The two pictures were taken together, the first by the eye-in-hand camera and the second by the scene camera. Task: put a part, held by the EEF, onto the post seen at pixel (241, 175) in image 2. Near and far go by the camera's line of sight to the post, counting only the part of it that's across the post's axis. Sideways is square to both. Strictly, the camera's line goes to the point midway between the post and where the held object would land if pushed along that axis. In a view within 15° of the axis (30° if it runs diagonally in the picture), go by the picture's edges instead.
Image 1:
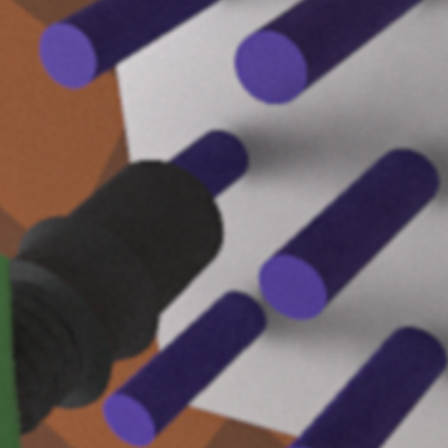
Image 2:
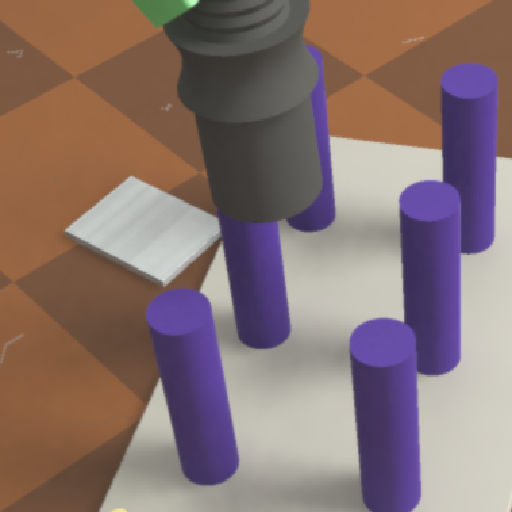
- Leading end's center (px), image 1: x=166, y=215
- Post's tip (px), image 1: x=291, y=287
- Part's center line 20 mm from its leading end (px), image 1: x=100, y=276
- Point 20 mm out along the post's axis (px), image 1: x=230, y=346
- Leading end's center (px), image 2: x=267, y=188
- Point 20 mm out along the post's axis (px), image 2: x=229, y=95
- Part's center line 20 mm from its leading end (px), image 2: x=251, y=98
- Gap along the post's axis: 14.5 mm
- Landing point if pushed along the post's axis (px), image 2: x=274, y=245
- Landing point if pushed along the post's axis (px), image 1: x=212, y=179

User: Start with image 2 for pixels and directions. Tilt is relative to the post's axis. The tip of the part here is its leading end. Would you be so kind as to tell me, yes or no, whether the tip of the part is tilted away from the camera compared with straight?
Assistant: No

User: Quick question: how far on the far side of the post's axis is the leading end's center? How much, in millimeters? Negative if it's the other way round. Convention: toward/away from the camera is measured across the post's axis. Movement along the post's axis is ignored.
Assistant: -21.9

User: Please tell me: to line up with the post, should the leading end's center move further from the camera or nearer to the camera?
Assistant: Further

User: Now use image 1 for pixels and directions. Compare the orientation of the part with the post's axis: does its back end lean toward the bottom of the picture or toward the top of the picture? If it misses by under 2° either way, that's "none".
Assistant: Down

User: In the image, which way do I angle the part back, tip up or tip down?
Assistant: Tip down
